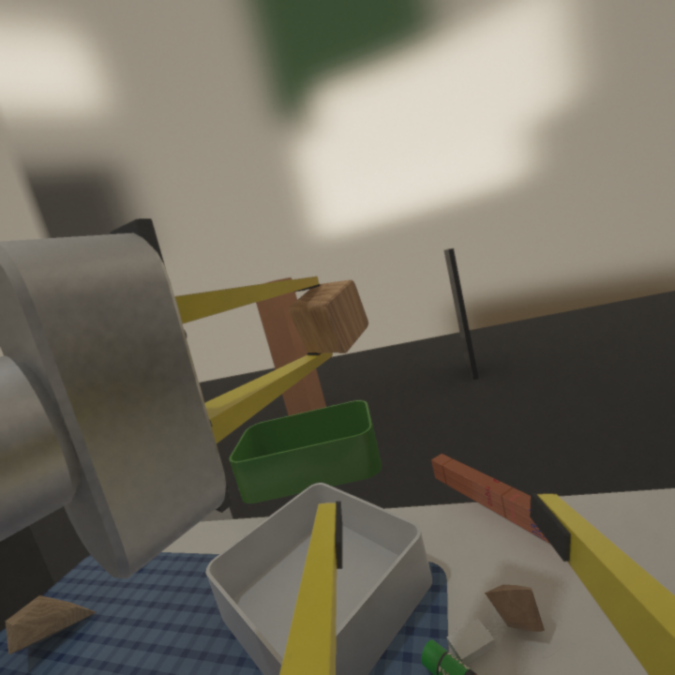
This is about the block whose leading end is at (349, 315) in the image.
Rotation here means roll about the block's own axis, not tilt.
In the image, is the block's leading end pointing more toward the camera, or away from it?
Toward
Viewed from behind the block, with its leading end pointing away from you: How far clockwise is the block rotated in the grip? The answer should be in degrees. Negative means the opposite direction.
17
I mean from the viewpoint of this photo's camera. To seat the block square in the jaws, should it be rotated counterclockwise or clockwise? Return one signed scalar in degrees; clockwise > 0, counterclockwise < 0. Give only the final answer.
17
